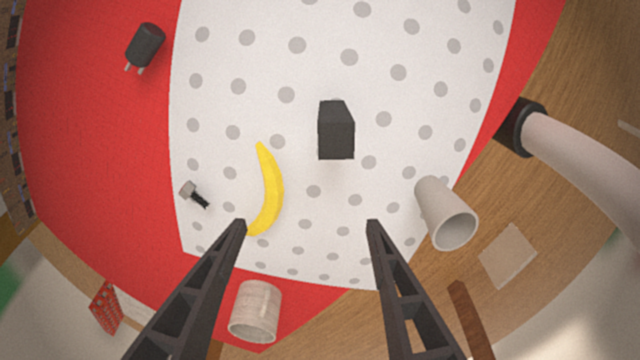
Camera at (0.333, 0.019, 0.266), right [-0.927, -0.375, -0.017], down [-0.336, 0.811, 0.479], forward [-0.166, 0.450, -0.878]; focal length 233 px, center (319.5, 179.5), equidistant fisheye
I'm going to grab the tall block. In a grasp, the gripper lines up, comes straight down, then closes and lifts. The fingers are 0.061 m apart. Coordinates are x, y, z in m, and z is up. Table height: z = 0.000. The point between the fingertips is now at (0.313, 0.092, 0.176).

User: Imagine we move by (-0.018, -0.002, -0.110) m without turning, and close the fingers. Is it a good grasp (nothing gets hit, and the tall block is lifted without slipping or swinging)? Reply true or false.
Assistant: false

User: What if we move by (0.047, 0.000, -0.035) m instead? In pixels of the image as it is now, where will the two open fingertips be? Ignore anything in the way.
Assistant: (196, 164) and (285, 162)

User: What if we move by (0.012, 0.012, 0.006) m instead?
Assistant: (219, 239) and (334, 243)
